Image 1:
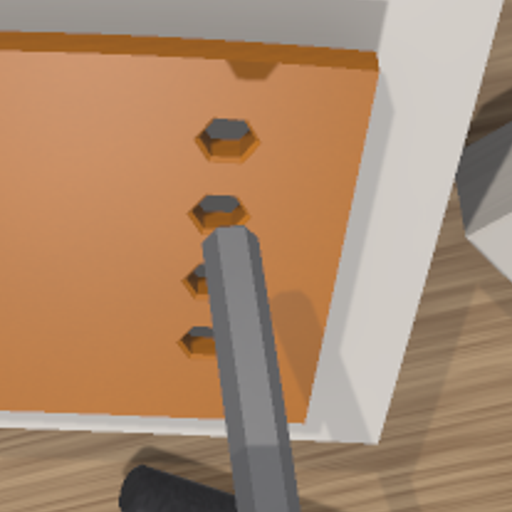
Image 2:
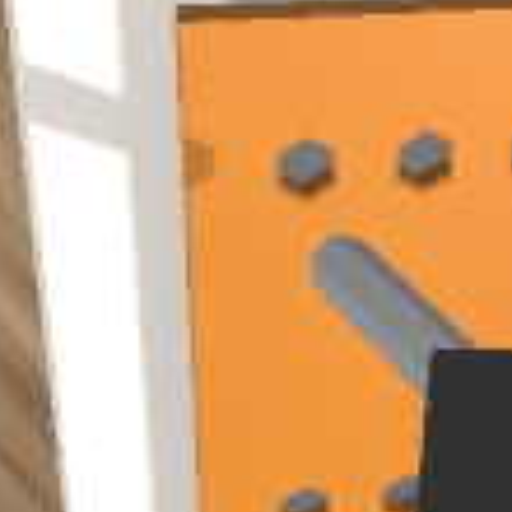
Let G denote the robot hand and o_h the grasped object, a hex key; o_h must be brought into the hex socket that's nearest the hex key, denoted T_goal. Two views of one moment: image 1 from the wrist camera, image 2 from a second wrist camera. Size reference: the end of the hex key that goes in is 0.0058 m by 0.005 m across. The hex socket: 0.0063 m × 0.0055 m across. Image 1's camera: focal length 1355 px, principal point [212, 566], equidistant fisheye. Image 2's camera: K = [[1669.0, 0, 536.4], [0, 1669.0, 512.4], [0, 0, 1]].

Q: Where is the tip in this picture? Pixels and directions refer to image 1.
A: [229, 238]

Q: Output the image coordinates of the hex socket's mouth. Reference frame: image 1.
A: [227, 141]

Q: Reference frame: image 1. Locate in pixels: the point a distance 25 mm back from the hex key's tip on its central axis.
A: [261, 460]

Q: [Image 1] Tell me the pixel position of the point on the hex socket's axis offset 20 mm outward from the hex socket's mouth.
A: [229, 271]

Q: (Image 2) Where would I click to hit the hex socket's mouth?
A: [309, 171]

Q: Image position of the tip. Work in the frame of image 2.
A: [337, 261]

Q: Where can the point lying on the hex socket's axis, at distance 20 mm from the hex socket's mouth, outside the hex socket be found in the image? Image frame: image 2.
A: [357, 284]

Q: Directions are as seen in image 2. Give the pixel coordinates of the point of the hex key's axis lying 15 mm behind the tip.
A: [411, 334]

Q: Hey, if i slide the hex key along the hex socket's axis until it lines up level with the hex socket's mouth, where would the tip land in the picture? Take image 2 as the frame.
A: [299, 171]

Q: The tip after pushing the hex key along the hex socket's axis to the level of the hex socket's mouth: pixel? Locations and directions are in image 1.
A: [228, 135]

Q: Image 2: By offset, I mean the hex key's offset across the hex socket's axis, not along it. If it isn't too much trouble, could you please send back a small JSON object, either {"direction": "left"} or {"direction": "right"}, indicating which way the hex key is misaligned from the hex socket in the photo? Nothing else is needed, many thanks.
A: {"direction": "left"}

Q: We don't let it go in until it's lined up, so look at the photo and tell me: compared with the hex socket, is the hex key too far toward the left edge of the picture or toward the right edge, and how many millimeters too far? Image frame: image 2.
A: Toward the left edge, 0.8 mm

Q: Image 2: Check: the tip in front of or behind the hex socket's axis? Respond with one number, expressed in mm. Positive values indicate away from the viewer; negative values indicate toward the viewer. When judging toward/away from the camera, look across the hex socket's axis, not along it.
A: -0.3

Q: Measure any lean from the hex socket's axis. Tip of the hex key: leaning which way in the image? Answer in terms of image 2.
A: Left

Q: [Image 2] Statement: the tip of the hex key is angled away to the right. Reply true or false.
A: false

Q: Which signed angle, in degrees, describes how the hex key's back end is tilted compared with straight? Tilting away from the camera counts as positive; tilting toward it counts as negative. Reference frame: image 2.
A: -3°

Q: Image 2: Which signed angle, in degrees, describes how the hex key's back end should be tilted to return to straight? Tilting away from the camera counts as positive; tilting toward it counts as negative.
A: +3°

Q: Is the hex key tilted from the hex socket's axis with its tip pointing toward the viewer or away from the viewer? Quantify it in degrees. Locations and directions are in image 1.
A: Toward, 11°
